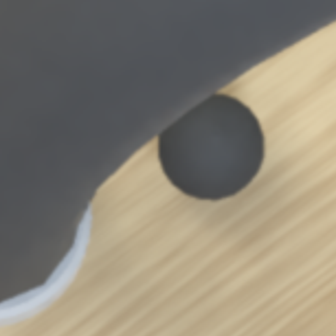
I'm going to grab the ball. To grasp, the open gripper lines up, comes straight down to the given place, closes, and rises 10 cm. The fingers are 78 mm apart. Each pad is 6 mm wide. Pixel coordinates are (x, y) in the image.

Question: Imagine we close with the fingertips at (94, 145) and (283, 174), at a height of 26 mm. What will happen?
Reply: It's held firmly, and lifts cleanly.
